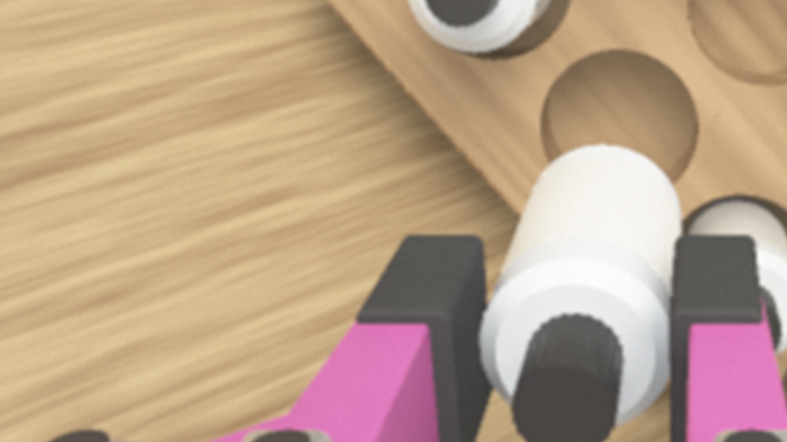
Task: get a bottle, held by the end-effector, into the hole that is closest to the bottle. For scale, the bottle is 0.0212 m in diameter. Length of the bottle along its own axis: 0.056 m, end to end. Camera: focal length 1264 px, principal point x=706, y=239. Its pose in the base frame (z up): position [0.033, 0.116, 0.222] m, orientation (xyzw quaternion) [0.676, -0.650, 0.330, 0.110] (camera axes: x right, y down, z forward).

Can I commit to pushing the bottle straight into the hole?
Not yet. Tilt the bottle's back end 7° up in the image, pivoting on its leading end. Then guide it straight in.
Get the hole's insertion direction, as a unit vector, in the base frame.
[0.54, -0.50, -0.67]
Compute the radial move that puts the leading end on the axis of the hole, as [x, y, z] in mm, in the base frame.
[0.7, 0.6, 0.1]
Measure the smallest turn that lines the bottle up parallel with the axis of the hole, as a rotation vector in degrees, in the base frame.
[2, 6, -3]
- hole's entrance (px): x=619, y=128
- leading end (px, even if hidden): x=605, y=213
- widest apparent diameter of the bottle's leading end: 123 px
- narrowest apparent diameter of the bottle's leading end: 113 px
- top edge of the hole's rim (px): x=618, y=48
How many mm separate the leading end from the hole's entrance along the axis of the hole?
Can't tell exactly when looking along the axis: about 60 to 85 mm. A side view would settle it.
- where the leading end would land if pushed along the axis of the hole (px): x=622, y=132
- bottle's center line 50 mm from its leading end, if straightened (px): x=580, y=332
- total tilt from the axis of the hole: 7°
